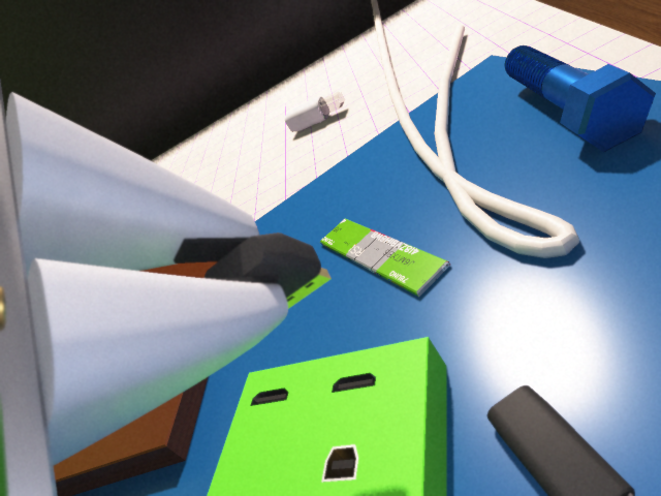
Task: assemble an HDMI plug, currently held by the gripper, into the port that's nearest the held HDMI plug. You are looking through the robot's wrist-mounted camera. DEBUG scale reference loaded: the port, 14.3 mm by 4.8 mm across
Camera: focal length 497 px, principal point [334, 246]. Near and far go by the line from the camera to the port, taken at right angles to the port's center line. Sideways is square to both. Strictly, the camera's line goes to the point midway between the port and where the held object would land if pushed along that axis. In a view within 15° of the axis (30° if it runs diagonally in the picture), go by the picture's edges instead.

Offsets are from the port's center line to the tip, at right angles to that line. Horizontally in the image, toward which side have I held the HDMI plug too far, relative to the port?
The right.
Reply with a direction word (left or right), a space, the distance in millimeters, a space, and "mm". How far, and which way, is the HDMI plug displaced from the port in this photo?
right 6.0 mm
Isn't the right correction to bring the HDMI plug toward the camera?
No
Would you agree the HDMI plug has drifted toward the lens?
Yes
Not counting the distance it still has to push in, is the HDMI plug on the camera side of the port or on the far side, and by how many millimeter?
On the camera side, 3.8 mm.
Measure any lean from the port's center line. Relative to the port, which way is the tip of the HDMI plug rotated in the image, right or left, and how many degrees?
Right, 21 degrees
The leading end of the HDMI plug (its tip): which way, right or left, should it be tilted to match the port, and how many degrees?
Left, 21°
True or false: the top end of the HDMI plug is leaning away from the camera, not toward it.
False
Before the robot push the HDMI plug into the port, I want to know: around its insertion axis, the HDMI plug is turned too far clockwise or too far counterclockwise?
Too far counterclockwise
